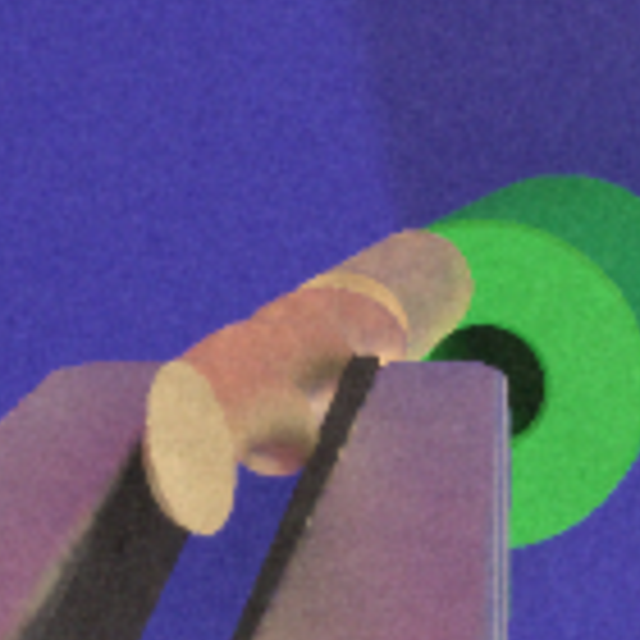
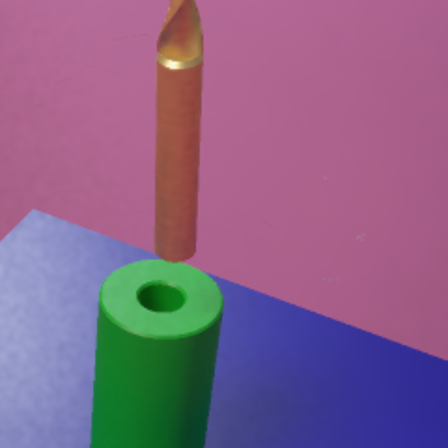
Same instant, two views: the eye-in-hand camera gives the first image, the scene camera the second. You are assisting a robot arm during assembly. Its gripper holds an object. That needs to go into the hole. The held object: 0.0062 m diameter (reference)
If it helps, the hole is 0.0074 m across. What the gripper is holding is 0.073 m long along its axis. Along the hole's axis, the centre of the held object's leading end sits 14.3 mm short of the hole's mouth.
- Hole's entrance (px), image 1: (482, 386)
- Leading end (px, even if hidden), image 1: (417, 285)
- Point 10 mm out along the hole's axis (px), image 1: (455, 409)
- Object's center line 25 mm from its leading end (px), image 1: (361, 325)
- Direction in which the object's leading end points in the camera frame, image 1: [-0.06, -0.07, 1.00]
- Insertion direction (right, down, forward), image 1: [0.00, -0.09, 1.00]
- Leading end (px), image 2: (175, 252)
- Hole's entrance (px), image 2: (161, 296)
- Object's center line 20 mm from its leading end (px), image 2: (177, 136)
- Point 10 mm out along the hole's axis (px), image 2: (166, 244)
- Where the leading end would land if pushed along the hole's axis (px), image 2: (167, 327)
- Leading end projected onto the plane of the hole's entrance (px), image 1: (457, 261)
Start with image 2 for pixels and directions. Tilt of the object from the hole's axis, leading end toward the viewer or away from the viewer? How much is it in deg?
Away, 1°
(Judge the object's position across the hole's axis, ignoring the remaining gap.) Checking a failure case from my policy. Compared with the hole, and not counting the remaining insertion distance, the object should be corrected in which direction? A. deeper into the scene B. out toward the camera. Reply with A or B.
A
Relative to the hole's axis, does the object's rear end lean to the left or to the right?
Left
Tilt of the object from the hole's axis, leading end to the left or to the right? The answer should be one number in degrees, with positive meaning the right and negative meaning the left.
4
